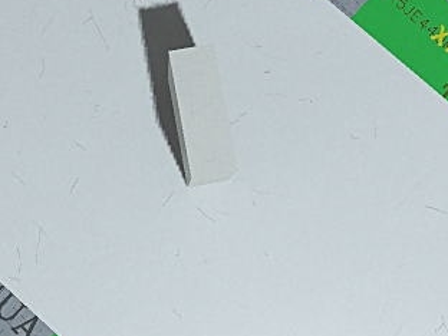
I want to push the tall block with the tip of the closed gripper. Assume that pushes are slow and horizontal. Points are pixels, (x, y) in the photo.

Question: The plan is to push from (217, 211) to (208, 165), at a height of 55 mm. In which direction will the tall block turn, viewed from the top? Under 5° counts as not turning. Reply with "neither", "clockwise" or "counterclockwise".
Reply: neither

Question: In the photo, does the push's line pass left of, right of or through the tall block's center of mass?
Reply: Through it

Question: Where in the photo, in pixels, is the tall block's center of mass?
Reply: (199, 120)

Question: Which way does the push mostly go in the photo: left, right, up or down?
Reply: up
